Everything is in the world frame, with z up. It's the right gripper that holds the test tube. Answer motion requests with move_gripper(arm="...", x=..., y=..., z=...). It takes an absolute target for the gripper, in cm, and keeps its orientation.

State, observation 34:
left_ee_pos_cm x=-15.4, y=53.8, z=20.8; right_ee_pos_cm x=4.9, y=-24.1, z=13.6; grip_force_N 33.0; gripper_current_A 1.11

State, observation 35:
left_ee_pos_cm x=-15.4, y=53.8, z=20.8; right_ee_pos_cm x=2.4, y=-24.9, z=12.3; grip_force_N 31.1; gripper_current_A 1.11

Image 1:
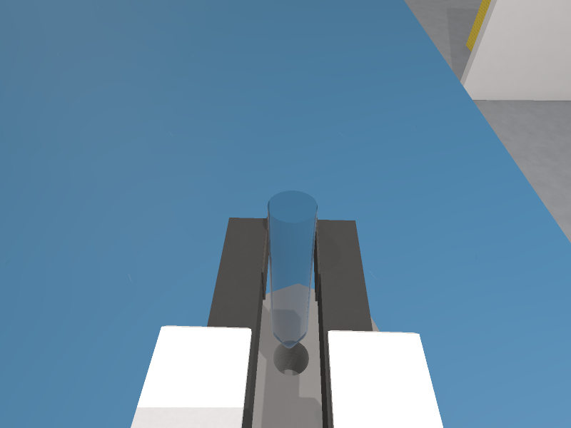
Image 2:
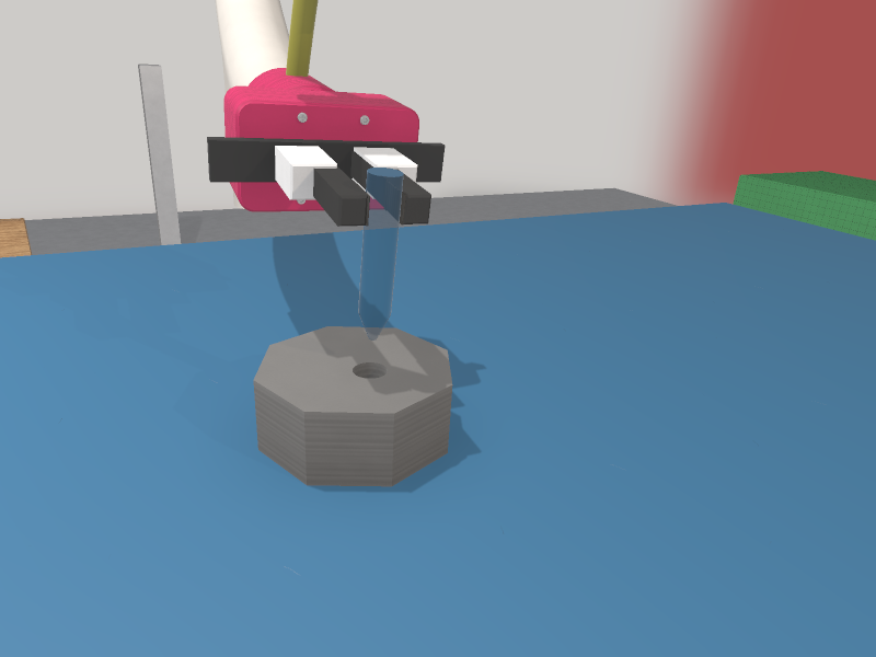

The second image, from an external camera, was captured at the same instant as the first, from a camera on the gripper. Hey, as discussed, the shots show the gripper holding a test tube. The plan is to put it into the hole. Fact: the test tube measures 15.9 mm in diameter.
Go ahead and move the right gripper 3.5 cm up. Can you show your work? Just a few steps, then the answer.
Now at x=2.4, y=-24.9, z=12.3
Move by x=0.0, y=0.0, z=3.5
x: 2.4 + 0.0 = 2.4
y: -24.9 + 0.0 = -24.9
z: 12.3 + 3.5 = 15.8
=> move_gripper(arm="right", x=2.4, y=-24.9, z=15.8)
